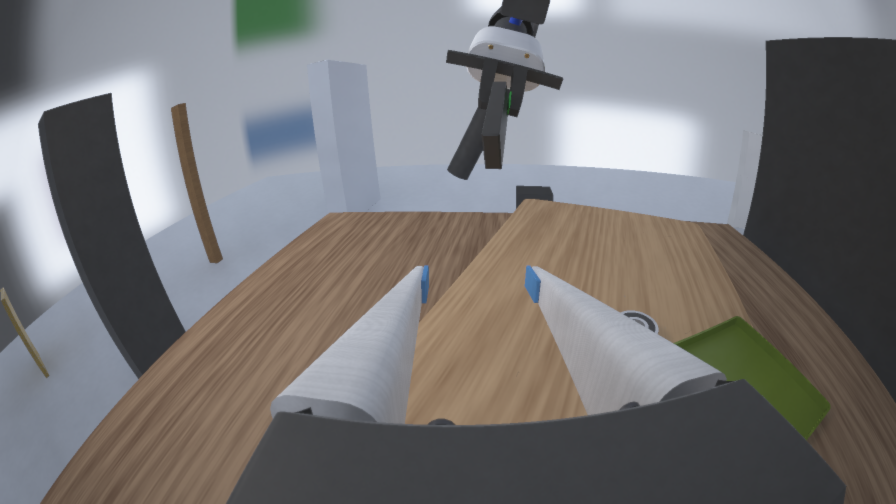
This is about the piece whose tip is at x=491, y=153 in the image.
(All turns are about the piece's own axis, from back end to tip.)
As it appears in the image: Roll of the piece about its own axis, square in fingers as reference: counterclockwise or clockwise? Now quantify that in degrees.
counterclockwise, 16°

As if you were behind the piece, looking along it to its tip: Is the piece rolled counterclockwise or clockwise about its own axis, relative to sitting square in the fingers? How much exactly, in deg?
clockwise, 16°

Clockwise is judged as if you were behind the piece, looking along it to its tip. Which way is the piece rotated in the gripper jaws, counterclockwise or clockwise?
clockwise
